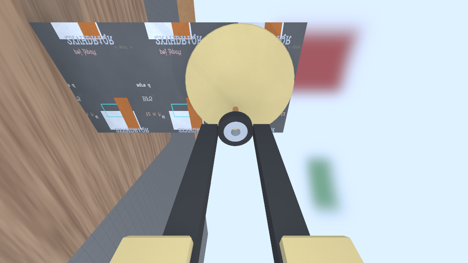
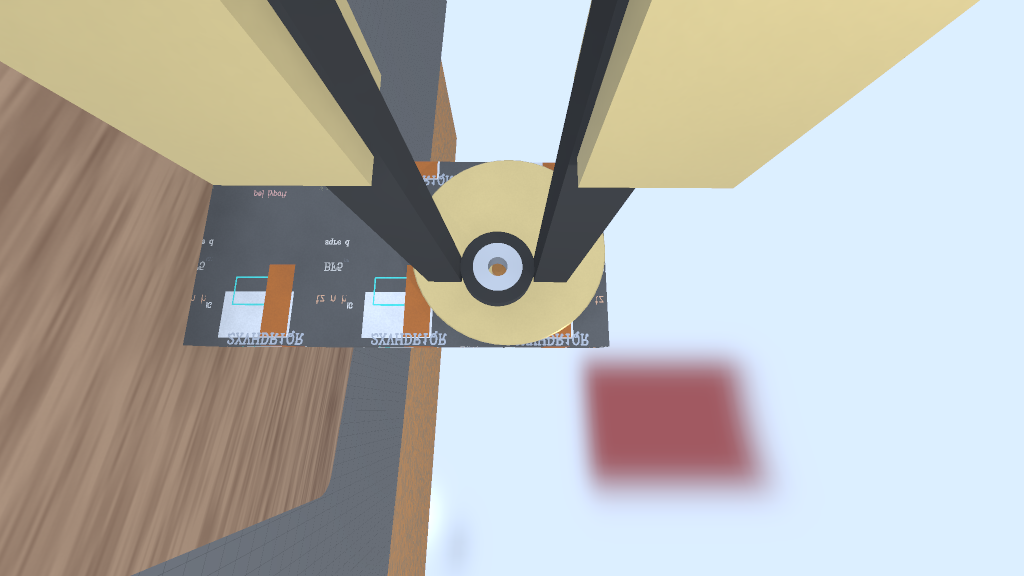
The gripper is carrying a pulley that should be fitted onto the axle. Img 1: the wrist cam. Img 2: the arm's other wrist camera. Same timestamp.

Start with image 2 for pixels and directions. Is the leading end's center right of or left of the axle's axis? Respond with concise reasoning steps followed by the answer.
Leading end at (497, 272), axle at (498, 267)
Gap along the axis ≈ 0.8 mm
Pushed straight on, it lands at (497, 273)
Its miss has a component of 1.8 px left
Scale that way ≈ 2.41 px/mm
Offset = 1.8 / 2.41 = 0.7 mm
Answer: Left
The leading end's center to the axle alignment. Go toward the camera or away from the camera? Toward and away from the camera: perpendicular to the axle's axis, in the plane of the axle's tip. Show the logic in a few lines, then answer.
Image 2: leading end at (497, 272), axle at (498, 267)
Image 1: leading end at (235, 126), axle at (235, 123)
Let g be the gap along the axis, d the offset away from image 2's camera, and s the offset to the right in image 2
s ≈ -0.8 mm
In image 2 it looks -1.8 mm out along the axis: 0.27 g + 0.96 d + 0.01 s = -1.8
In image 1 it looks 2.3 mm out along the axis: 0.51 g - 0.85 d - 0.12 s = 2.3
Solving: g = 0.8 mm, d = -2.1 mm
Answer: Away
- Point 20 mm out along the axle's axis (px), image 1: (235, 137)
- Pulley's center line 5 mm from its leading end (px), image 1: (235, 129)
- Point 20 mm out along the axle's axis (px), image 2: (496, 252)
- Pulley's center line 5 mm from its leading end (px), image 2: (497, 269)
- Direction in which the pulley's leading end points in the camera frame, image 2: [-0.05, 0.19, 0.98]
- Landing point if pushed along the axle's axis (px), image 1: (235, 125)
